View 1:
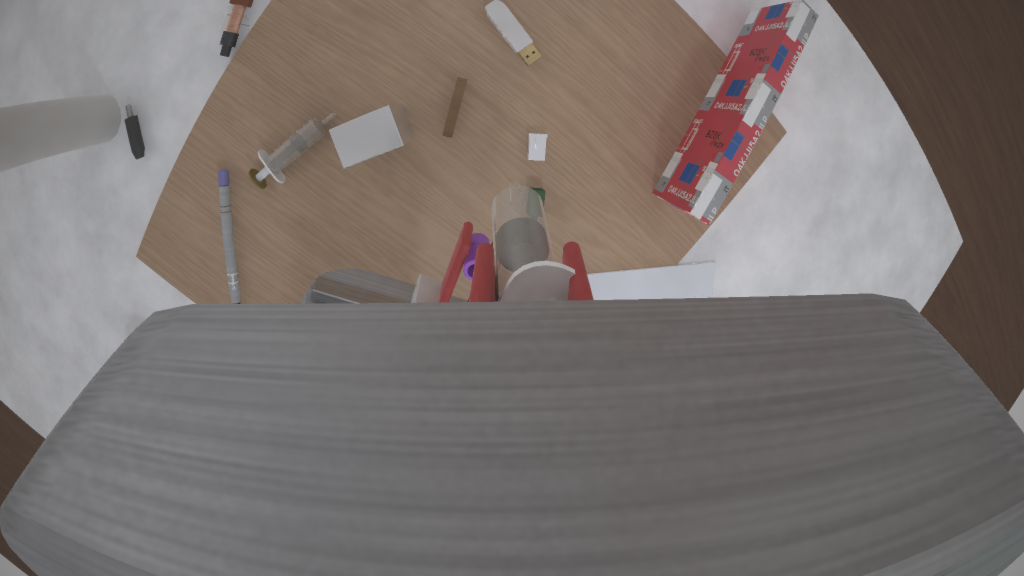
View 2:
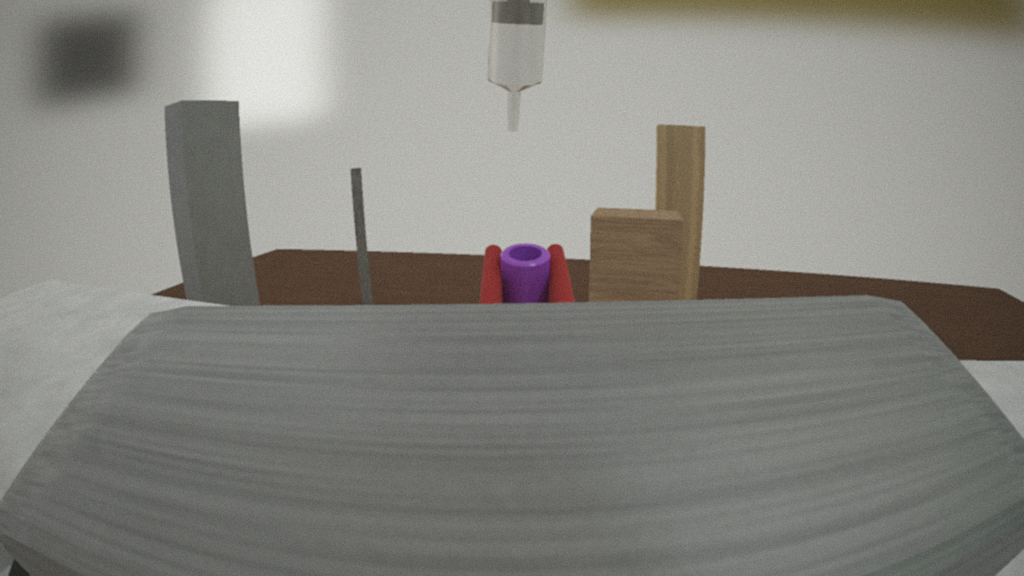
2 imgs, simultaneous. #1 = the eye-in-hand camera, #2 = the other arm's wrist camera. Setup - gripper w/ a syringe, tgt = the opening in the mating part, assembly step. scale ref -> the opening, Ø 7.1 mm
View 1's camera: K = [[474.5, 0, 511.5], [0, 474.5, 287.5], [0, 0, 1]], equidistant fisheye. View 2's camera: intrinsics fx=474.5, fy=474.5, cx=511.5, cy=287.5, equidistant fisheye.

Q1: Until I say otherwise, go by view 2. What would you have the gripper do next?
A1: Swing the syringe's back end 3.3 degrees left and 3.5 degrees away from the camera, pivoting on its leading end. Shift the syringe 3 mm right and 47 mm towards the camera. Then guide it straight in.
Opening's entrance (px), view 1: (476, 271)
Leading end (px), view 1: (514, 184)
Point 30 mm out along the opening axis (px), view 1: (472, 319)
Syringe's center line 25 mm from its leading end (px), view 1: (519, 226)
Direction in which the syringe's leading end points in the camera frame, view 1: [-0.05, -0.65, 0.76]
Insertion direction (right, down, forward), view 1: [-0.02, -0.59, 0.81]
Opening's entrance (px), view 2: (525, 253)
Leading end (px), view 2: (512, 130)
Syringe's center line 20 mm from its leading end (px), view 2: (515, 62)
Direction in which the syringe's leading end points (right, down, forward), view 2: [-0.04, 0.82, 0.57]
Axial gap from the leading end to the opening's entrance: 16 mm
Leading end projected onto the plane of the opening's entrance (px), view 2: (513, 182)
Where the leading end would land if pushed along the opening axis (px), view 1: (513, 166)
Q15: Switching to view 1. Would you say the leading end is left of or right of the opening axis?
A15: Right
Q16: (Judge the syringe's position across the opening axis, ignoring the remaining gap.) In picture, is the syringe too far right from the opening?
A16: Yes
